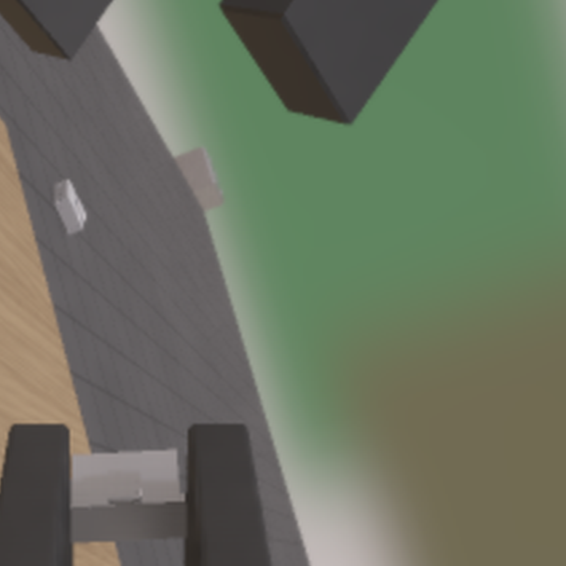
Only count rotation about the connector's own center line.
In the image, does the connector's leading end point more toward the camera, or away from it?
away
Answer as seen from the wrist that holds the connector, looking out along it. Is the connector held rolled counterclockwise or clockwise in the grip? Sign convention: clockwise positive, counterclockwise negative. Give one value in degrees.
-3
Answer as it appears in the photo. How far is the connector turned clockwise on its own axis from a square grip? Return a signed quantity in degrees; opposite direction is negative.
-3
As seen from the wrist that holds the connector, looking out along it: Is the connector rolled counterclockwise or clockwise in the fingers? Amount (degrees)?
counterclockwise, 3°
